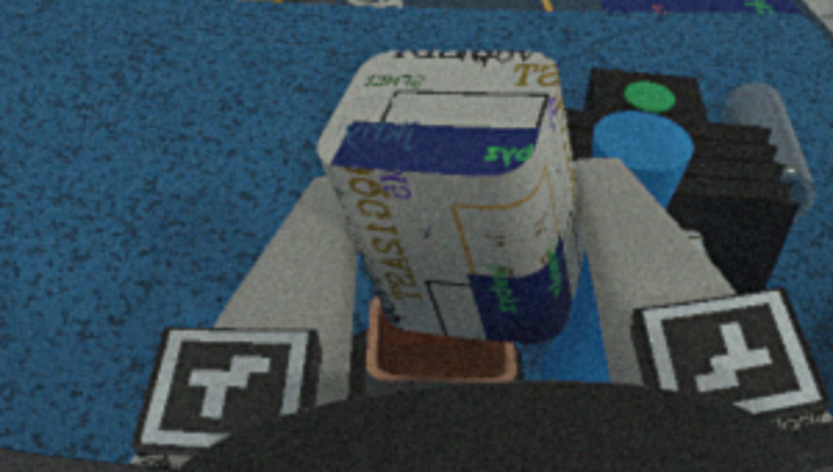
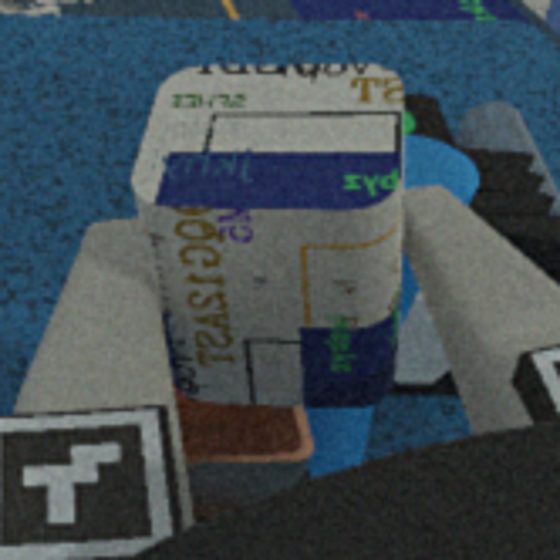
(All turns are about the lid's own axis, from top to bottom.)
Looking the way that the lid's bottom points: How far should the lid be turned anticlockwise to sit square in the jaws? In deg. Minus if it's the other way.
18

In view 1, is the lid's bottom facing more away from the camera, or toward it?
Away

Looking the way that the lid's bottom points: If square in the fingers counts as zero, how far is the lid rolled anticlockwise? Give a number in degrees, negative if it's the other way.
-18

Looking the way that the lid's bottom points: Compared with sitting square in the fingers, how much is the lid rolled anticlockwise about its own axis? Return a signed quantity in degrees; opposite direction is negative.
-18

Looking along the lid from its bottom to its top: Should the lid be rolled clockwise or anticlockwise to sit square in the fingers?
Clockwise
